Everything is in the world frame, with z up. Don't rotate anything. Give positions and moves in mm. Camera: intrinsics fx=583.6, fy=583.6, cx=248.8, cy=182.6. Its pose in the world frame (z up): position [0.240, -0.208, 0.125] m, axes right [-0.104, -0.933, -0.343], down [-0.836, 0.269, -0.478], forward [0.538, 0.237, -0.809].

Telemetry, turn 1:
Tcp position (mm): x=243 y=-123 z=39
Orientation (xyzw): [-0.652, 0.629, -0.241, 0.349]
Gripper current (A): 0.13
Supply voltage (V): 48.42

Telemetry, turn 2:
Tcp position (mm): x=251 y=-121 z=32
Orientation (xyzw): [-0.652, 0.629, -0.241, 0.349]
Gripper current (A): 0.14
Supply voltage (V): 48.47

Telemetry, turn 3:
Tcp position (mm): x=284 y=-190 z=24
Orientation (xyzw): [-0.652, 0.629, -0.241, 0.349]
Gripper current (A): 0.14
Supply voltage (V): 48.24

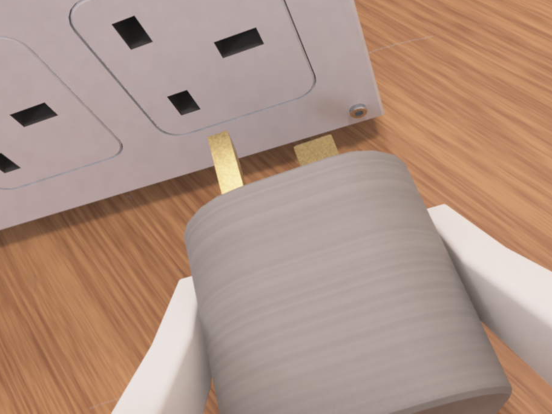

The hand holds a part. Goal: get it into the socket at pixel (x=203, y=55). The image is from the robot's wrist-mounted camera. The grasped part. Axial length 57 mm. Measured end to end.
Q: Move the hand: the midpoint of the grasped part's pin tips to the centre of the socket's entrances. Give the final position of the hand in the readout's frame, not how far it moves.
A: x=299 y=-183 z=43

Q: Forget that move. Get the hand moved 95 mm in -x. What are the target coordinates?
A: x=189 y=-190 z=24

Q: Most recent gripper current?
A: 0.14 A
